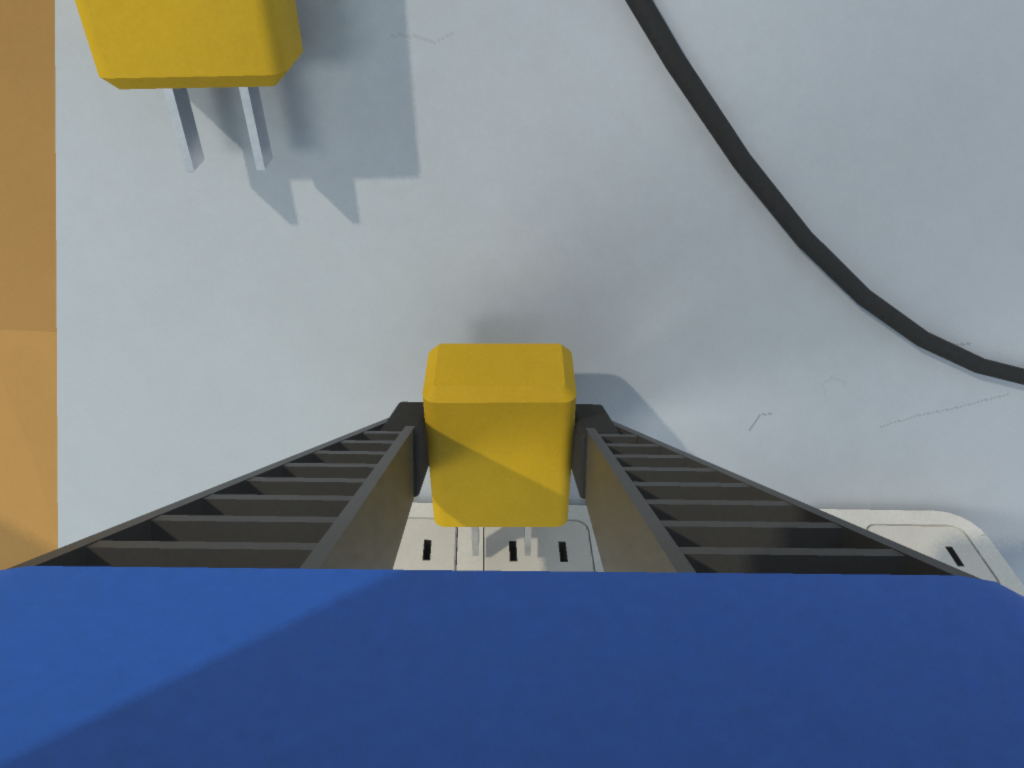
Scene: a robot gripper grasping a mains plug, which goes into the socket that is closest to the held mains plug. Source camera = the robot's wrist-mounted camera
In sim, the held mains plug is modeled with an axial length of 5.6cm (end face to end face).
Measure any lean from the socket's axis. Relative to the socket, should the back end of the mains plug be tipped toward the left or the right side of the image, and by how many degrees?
Toward the right side, 3 degrees
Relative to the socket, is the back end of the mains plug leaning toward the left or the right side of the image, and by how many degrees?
Toward the left side, 3 degrees
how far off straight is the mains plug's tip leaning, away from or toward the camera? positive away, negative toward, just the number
+2°
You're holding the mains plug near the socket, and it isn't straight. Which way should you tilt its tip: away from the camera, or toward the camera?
toward
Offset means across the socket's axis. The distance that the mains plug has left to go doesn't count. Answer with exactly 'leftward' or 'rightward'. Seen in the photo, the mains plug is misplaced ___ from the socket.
leftward
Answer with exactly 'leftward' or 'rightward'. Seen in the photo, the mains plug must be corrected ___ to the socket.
rightward
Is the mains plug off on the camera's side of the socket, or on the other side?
the camera's side
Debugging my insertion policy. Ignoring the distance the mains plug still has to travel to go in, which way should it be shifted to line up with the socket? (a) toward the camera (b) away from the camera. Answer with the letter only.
b
